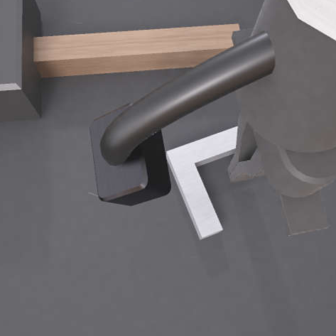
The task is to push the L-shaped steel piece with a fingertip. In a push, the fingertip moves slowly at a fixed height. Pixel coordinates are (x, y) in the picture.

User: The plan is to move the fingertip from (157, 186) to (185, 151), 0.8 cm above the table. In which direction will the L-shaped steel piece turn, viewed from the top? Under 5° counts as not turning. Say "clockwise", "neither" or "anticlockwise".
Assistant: clockwise
